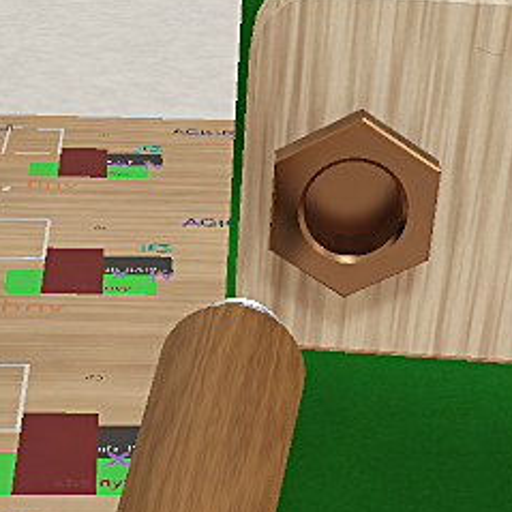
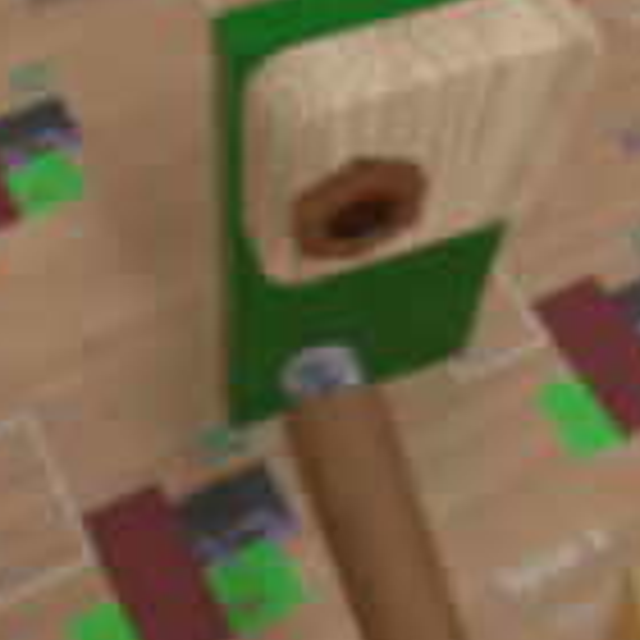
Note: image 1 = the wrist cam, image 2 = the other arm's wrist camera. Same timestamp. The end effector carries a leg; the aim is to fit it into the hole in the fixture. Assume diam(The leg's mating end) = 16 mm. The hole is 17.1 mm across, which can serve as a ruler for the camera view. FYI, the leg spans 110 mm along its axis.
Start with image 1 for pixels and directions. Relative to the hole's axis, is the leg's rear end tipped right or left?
left
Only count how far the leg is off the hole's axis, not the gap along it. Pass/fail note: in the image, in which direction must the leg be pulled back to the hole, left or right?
Right
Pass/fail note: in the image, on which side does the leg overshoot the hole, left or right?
Left
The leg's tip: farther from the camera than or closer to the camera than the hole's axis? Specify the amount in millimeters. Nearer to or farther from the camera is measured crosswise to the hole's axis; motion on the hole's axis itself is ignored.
farther, 14.6 mm
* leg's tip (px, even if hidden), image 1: [239, 339]
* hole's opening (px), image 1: [353, 211]
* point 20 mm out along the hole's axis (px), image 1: [357, 253]
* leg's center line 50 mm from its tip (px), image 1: [197, 507]
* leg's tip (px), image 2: [317, 364]
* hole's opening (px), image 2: [362, 221]
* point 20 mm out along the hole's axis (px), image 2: [400, 299]
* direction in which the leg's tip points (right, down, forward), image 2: [-0.27, -0.83, 0.48]
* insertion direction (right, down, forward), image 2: [-0.33, -0.81, 0.48]
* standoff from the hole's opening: 21.1 mm
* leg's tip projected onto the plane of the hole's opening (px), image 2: [282, 283]
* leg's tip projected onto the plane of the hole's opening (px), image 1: [245, 289]
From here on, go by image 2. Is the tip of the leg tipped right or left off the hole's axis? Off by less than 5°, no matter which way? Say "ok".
ok
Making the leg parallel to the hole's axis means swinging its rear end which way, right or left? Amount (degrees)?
right, 3°
